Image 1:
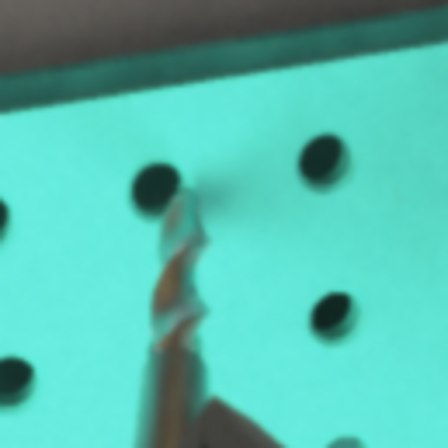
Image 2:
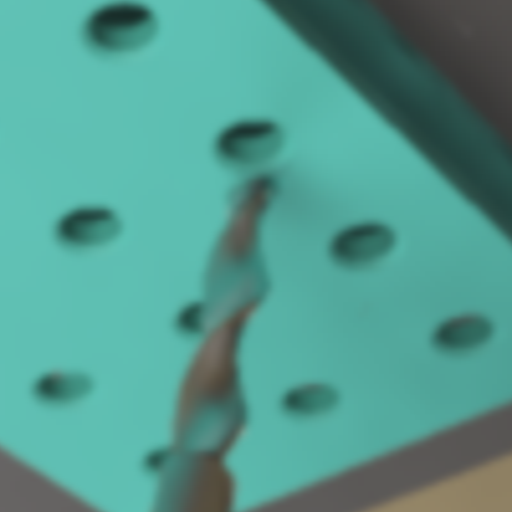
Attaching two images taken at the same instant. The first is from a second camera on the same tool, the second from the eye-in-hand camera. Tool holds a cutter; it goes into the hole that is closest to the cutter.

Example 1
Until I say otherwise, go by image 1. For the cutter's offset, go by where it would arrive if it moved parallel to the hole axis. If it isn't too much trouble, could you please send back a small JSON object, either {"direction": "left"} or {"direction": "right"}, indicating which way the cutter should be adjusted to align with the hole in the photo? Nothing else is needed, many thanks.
{"direction": "left"}

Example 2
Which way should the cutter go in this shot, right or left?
It should go left.

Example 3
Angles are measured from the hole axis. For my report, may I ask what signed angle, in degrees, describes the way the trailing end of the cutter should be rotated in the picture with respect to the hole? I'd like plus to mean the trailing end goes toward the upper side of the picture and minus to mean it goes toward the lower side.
+6°

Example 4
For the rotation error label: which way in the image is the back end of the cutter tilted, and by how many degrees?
Left, 16°

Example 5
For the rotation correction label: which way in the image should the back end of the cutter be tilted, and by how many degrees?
Right, 16°

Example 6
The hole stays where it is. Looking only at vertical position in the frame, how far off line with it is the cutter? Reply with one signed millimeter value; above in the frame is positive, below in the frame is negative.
-2 mm

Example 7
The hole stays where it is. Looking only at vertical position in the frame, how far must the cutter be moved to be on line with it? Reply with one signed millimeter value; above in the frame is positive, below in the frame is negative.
+2 mm

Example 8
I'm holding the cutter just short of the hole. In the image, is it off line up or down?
down
